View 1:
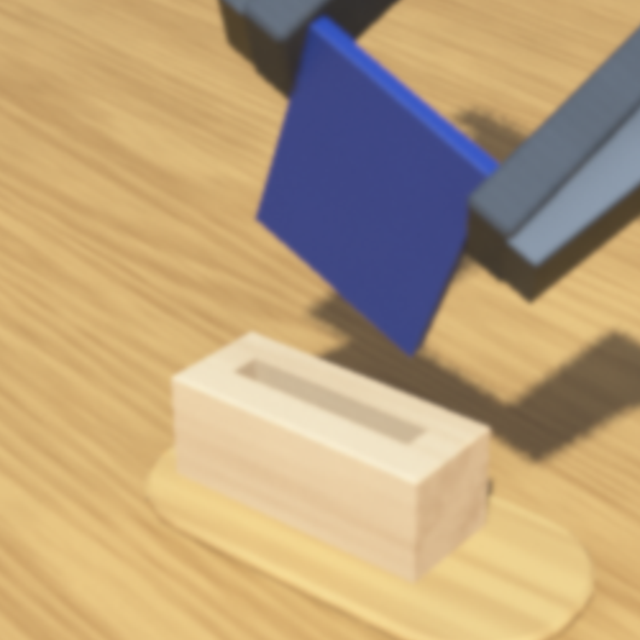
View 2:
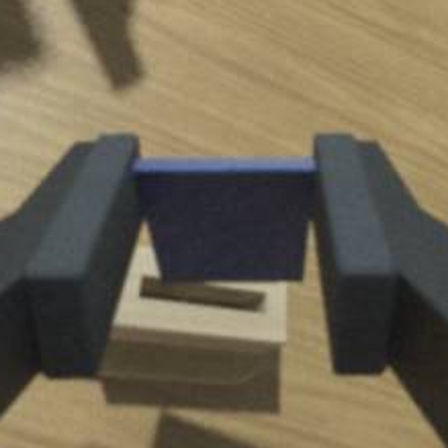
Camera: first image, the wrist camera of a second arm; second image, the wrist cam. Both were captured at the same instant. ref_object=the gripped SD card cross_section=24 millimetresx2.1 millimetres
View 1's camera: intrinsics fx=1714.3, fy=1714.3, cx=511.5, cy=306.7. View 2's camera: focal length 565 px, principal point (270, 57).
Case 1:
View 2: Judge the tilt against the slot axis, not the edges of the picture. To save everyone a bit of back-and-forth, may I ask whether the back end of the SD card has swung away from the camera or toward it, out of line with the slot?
Toward
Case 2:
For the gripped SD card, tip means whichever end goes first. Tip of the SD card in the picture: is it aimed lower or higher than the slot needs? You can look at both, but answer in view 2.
lower
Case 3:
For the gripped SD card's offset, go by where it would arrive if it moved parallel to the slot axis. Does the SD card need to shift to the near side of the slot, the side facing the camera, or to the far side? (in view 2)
far
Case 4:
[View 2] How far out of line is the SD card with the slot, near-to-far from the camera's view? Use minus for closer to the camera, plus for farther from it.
-1.2 mm
